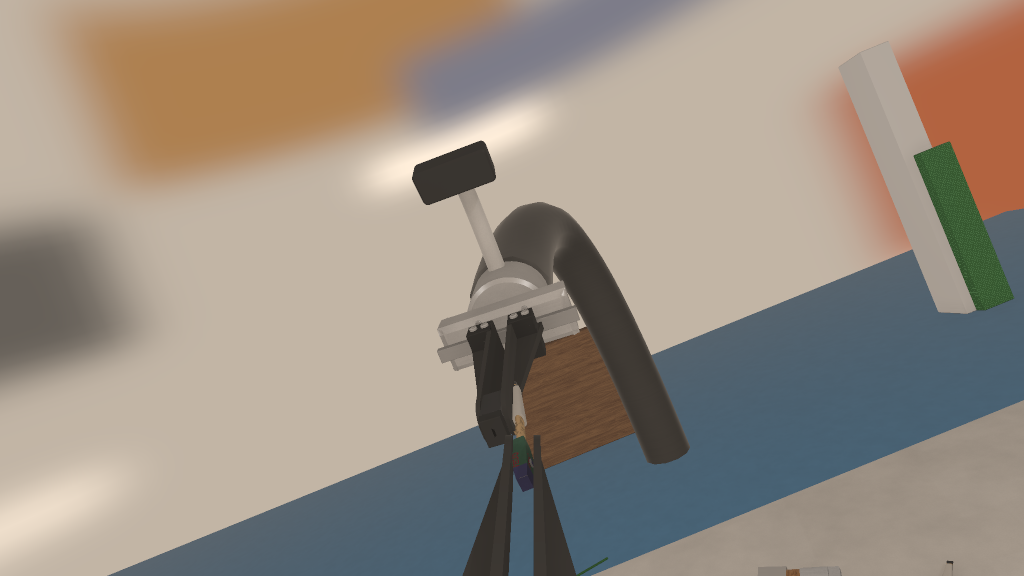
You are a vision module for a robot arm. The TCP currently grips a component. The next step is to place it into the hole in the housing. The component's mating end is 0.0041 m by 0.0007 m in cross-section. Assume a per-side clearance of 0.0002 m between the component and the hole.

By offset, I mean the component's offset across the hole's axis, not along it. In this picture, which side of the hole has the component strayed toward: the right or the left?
It has strayed toward the right.
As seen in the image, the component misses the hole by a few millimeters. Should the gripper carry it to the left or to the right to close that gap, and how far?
To the left, 8 mm
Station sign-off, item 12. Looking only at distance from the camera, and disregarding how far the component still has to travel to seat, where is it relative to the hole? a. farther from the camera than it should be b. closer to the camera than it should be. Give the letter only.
b
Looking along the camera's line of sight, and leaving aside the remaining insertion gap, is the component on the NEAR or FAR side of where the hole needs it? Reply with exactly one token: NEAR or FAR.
NEAR
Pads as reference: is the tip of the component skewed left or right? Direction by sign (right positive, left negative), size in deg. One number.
-4
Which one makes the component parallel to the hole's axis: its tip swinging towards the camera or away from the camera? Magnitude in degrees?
0 deg
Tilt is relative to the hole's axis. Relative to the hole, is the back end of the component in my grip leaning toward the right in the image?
Yes
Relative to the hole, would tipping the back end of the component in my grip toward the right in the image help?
No
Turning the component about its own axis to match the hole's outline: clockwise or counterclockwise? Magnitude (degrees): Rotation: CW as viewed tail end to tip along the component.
Unclear from this view: probably between 30 deg clockwise and 2 deg counterclockwise. I'd look again from closer, or from another side.
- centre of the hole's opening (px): [494, 432]
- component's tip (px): [516, 383]
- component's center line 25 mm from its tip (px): [519, 414]
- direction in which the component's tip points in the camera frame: [-0.03, -0.31, 0.95]
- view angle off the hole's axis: 33 deg
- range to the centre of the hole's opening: 25.1 cm
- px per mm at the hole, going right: 2.1
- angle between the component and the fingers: 4 deg
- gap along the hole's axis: 3 mm
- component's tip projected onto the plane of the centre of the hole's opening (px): [516, 380]
